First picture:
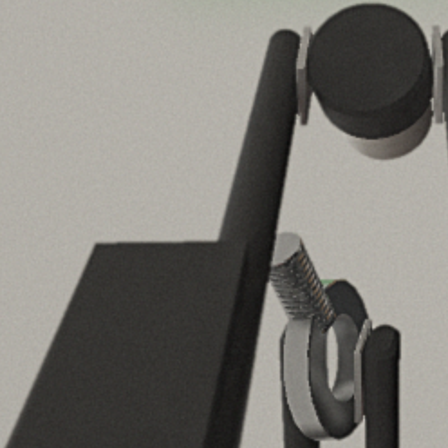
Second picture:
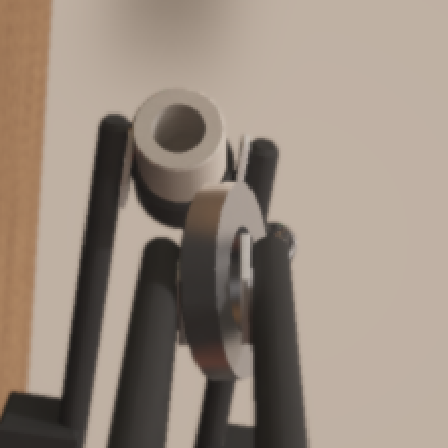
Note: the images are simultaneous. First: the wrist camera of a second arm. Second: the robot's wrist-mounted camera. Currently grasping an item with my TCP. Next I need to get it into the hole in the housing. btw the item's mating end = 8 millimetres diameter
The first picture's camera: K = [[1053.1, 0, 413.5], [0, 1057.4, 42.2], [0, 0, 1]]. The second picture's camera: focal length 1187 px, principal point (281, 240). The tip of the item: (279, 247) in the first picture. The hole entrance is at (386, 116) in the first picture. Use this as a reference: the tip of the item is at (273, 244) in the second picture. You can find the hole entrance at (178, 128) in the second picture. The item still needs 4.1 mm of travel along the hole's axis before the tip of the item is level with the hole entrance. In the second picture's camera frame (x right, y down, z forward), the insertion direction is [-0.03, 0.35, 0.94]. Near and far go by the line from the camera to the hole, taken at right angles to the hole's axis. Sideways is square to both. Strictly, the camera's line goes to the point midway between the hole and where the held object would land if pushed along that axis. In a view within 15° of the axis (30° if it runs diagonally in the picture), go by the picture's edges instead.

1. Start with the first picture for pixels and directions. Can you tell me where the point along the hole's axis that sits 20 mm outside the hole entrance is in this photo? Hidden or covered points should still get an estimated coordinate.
(400, 156)

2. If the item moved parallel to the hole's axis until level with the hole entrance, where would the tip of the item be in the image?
(273, 240)

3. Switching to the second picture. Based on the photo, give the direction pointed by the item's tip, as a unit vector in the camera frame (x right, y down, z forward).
[0.23, -0.18, 0.96]

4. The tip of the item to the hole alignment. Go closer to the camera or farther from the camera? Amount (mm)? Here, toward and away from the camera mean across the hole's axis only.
23 mm farther

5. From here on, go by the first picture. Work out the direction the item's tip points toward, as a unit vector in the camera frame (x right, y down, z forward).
[-0.28, -0.82, -0.49]

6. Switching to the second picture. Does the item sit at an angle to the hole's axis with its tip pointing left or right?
right

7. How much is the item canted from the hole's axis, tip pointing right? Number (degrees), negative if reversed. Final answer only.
16

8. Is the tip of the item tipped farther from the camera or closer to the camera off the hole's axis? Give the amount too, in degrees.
31° farther

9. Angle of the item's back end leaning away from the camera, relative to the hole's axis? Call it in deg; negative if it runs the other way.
-31

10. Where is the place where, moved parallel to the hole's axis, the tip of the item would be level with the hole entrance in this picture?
(273, 253)

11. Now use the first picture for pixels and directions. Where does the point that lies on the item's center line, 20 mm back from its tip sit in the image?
(319, 331)

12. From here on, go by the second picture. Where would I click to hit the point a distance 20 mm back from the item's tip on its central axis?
(240, 270)
